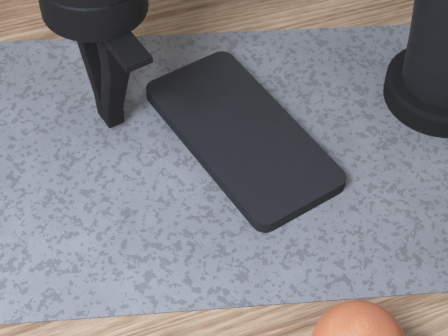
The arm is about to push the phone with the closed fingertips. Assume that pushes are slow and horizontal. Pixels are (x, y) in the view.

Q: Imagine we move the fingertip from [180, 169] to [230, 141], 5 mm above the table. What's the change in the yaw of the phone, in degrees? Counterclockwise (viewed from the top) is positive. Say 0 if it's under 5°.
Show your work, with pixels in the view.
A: In the view, it goes mostly right.
The center of mass is at [241, 134].
The push's line passes through the center of mass.
Pushing right, through the center of mass, slides it with almost no turn.
Answer: 0
